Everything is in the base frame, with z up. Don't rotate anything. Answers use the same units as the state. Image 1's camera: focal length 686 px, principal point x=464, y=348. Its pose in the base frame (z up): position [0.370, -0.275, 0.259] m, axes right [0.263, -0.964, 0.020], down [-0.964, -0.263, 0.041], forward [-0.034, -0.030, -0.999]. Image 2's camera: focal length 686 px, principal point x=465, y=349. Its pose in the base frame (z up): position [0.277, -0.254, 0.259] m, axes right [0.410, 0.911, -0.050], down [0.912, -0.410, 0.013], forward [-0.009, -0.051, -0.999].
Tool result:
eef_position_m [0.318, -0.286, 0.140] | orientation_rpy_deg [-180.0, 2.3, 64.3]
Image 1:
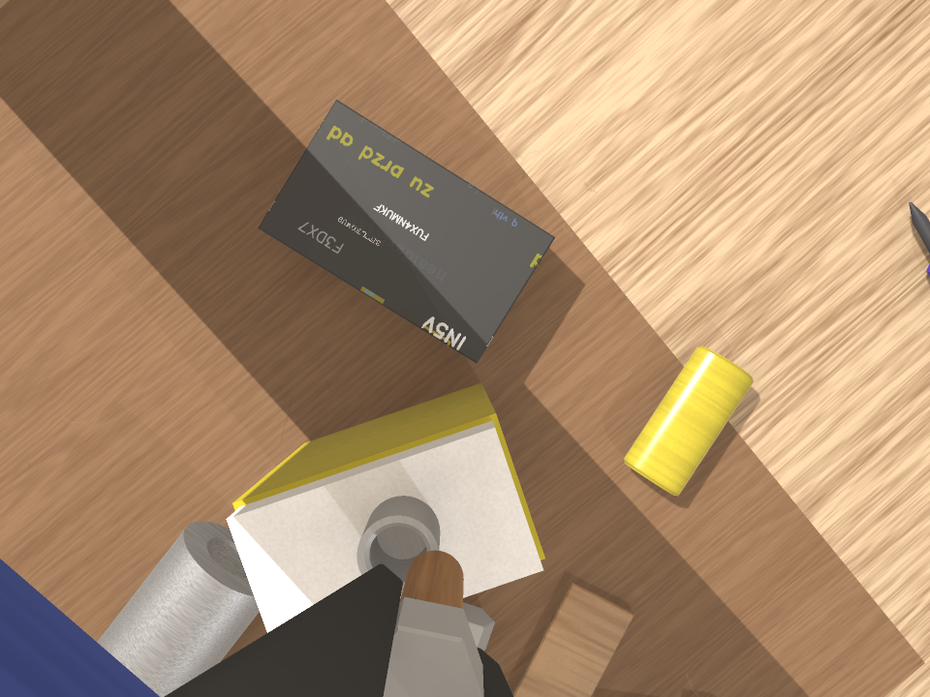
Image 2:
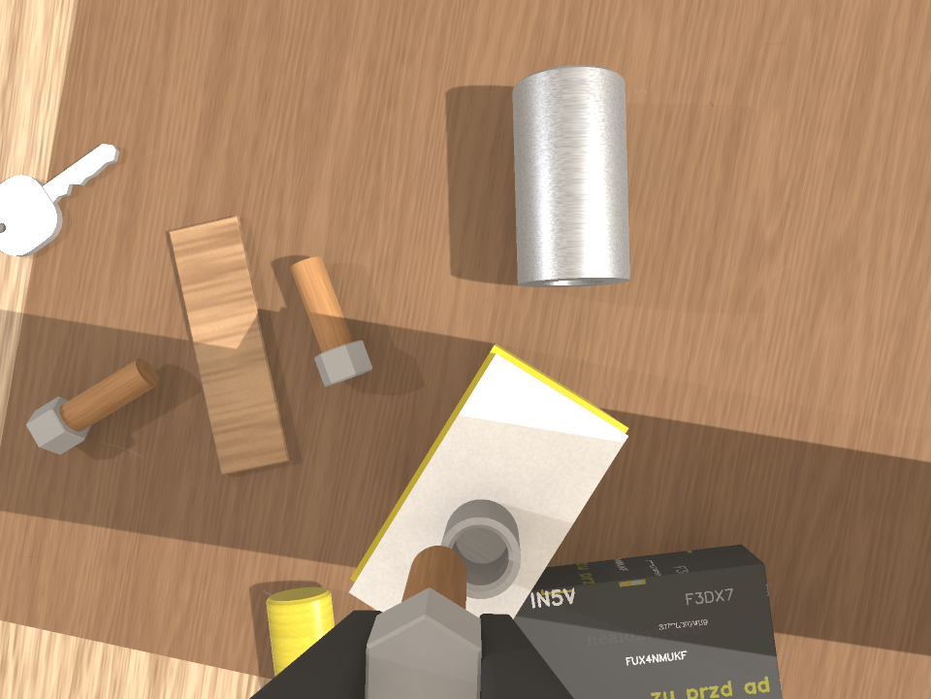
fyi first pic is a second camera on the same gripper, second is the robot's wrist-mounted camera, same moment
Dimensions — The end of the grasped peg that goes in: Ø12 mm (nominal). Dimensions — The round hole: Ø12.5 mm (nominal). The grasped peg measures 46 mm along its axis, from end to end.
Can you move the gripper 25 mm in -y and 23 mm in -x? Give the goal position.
[0.295, -0.311, 0.140]
